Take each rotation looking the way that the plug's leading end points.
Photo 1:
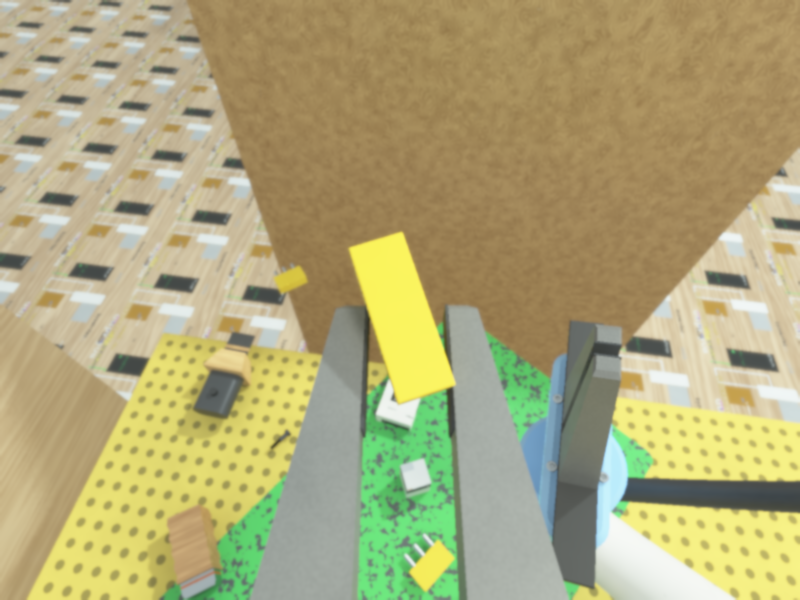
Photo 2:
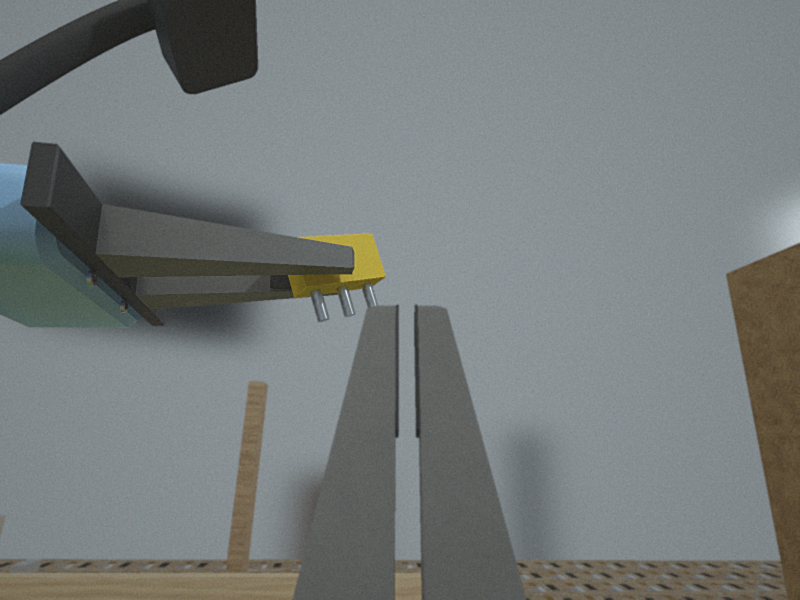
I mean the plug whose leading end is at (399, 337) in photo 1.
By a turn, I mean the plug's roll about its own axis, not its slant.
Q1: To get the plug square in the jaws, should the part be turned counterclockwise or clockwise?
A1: Clockwise
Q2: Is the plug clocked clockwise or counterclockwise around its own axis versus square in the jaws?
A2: Counterclockwise
